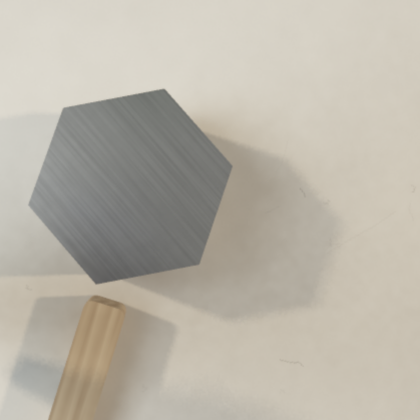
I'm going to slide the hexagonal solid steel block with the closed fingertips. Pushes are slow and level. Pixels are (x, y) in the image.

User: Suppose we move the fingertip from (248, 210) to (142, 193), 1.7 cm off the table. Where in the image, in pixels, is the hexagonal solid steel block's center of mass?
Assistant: (132, 190)

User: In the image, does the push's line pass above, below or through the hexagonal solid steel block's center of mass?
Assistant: Through it

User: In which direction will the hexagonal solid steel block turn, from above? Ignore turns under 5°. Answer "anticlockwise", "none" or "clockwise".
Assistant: none
